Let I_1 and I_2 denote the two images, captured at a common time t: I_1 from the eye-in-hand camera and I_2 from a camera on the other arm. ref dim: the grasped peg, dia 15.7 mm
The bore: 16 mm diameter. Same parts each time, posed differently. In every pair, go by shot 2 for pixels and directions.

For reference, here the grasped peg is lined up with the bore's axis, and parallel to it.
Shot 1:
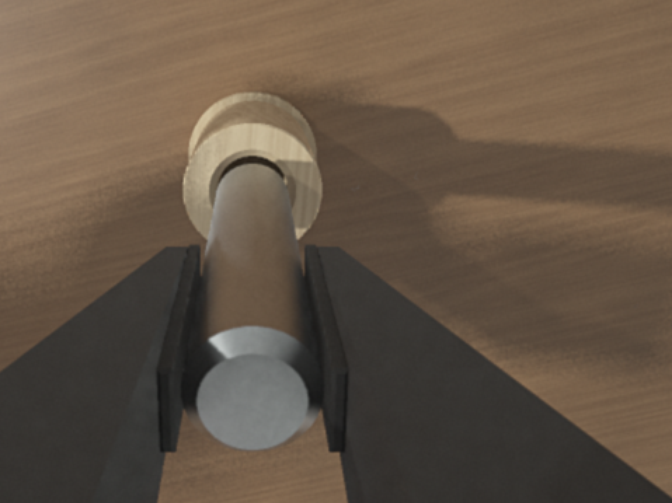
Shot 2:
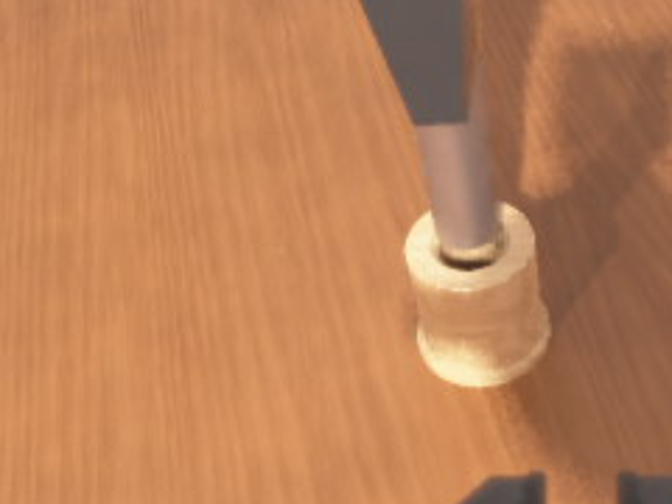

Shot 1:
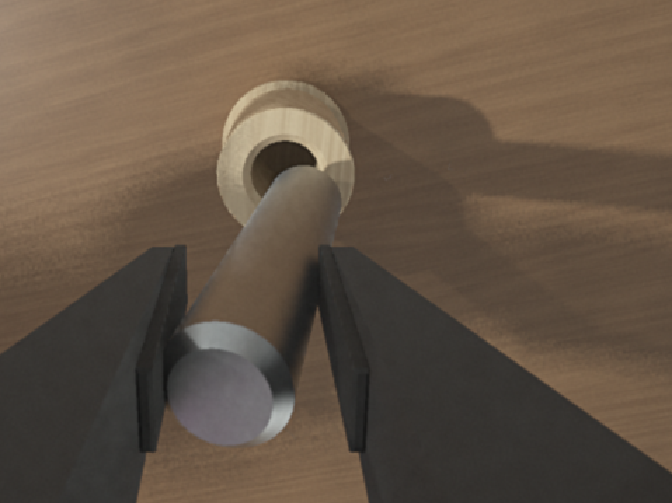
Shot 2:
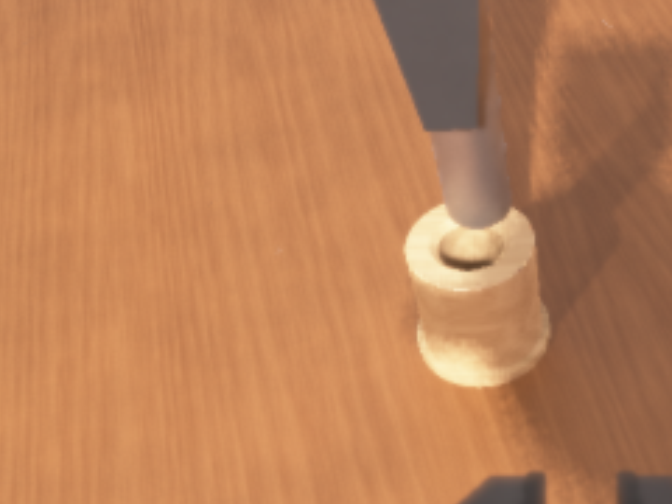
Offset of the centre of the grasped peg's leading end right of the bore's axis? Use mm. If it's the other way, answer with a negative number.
+3.5
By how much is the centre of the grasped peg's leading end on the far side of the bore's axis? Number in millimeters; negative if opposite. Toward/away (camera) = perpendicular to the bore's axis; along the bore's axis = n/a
+4.2
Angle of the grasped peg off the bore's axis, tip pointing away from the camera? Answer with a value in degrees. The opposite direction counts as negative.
+9
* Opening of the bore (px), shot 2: x=469, y=241
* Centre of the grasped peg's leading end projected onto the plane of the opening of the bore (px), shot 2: x=482, y=227

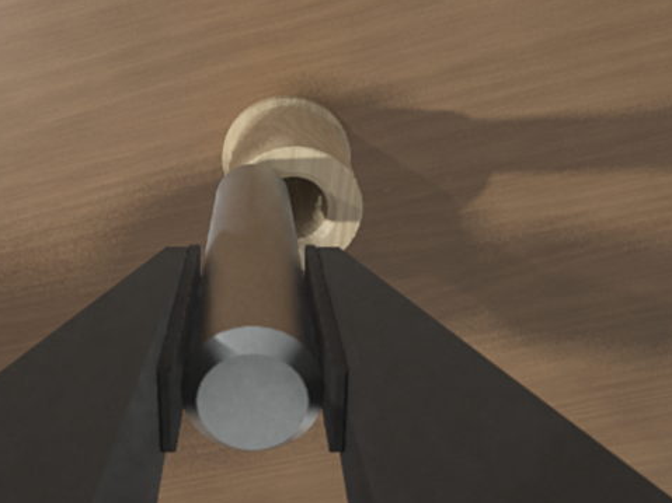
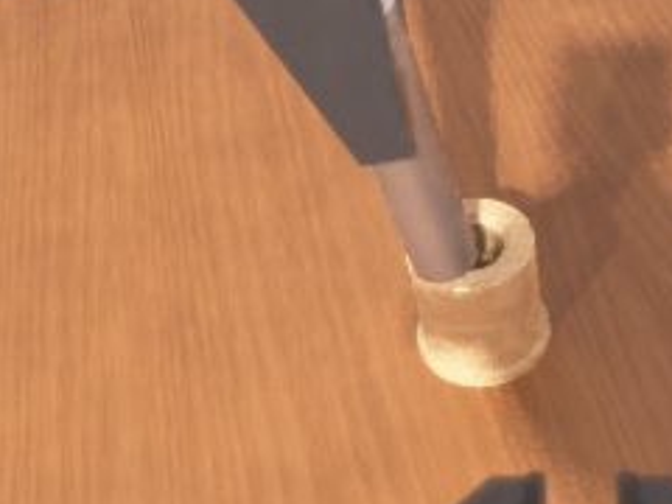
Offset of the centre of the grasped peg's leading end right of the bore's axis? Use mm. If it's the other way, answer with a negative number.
-6.2
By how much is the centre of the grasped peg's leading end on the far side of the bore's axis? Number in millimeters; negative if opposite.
-8.6
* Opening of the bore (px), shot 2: x=469, y=241
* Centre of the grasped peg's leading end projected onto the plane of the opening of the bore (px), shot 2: x=448, y=271

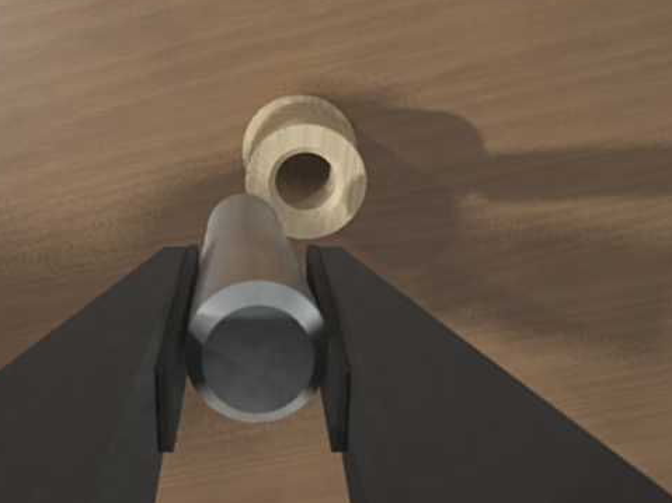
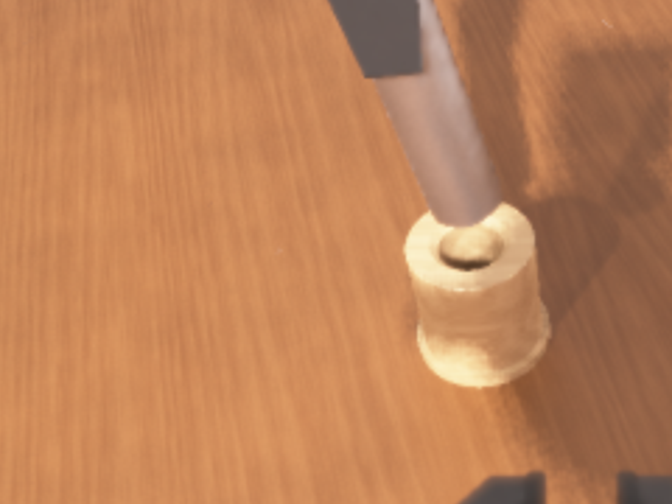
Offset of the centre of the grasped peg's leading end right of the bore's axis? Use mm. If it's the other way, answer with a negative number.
+1.2
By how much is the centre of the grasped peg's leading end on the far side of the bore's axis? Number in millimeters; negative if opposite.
-15.3
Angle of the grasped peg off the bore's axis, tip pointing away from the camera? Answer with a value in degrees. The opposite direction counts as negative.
-4
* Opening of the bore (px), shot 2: x=469, y=241
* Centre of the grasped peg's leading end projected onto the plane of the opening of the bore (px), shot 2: x=481, y=287
